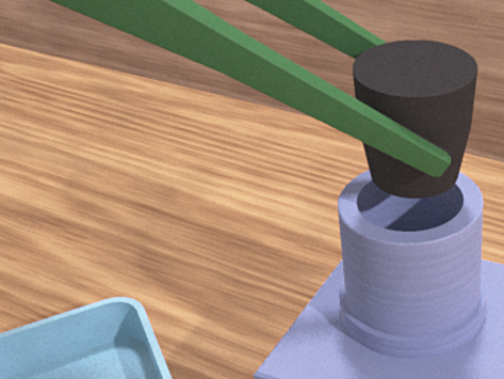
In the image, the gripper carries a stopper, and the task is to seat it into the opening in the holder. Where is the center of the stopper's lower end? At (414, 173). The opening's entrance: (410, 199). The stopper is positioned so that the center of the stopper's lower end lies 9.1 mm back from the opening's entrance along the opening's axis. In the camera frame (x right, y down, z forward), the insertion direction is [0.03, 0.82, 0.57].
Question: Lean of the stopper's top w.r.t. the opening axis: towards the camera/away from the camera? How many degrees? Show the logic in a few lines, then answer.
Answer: Bottom at (414, 173)
30 mm back along its center line: (414, 77)
If it were straight, that would be at (411, 76)
The difference has a component of 1.0 px towards the camera
At about 1.73 px/mm, that's 1.0 / 1.73 = 0.6 mm
Its top leans asin(0.6 / 30) = 1° that way, so its bottom points away from the camera
Answer: towards, 1°

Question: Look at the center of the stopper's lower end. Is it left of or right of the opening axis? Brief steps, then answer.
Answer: Bottom at (414, 173), opening at (410, 199)
Gap along the axis ≈ 9.1 mm
Pushed straight in, it lands at (415, 199)
Its miss has a component of 5.2 px right
Scale that way ≈ 3.48 px/mm
Offset = 5.2 / 3.48 = 1.5 mm
Answer: right

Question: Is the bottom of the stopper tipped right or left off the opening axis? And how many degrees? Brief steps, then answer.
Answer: Bottom at (414, 173)
30 mm back along its center line: (414, 77)
If it were straight, that would be at (411, 76)
The difference has a component of 3.1 px right
At about 3.84 px/mm, that's 3.1 / 3.84 = 0.8 mm
Its top leans asin(0.8 / 30) = 2° that way, so its bottom points left
Answer: left, 2°
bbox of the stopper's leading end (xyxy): [370, 149, 458, 198]
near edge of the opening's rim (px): (410, 231)
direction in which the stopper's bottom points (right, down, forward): [0.01, 0.81, 0.59]
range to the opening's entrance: 24.1 cm
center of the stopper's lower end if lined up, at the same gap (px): (409, 172)
